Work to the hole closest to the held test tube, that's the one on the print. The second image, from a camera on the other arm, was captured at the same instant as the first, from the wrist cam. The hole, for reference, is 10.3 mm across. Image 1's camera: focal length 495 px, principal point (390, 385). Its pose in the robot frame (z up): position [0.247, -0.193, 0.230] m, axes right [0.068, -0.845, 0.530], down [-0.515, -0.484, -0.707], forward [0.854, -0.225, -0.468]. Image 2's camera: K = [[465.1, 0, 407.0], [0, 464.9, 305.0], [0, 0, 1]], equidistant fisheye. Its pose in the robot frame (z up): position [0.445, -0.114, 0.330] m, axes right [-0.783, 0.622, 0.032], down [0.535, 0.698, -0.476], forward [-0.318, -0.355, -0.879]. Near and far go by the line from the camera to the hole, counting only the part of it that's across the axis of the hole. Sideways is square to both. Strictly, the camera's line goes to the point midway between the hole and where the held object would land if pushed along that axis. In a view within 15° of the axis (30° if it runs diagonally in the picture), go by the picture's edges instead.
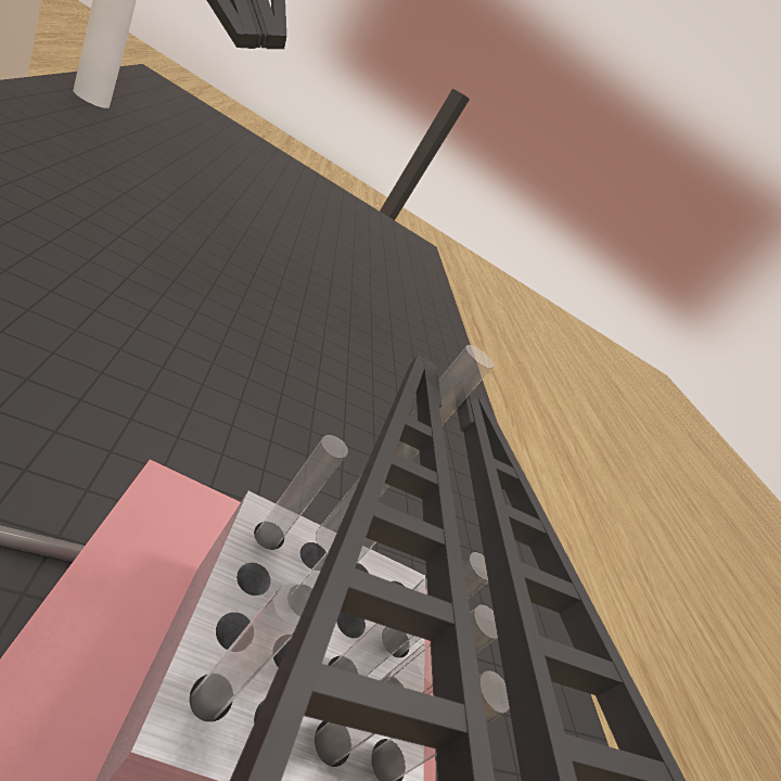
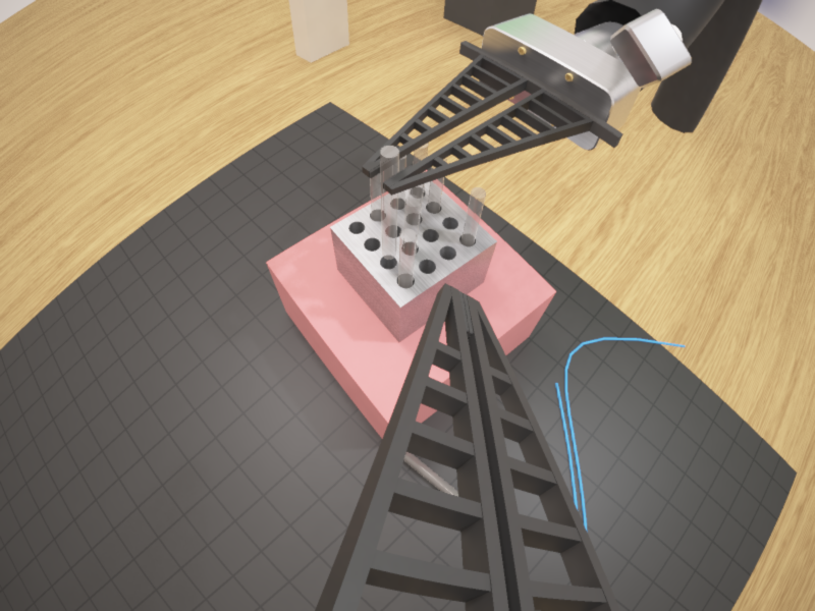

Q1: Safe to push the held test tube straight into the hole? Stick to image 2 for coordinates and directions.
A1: Yes. It's lined up and straight, so push it straight in.
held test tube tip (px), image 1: (325, 539)
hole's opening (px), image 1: (314, 556)
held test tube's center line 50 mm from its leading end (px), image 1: (413, 434)
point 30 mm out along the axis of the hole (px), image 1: (361, 500)
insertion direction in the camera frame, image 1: [-0.53, 0.71, 0.47]
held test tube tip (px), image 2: (389, 254)
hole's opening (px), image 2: (388, 262)
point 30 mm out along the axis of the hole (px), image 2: (388, 231)
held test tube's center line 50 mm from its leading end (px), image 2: (389, 195)
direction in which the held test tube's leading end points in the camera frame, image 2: [-0.03, 0.48, 0.88]
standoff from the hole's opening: 9 mm
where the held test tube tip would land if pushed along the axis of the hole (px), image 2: (389, 262)
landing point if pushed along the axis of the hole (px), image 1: (312, 555)
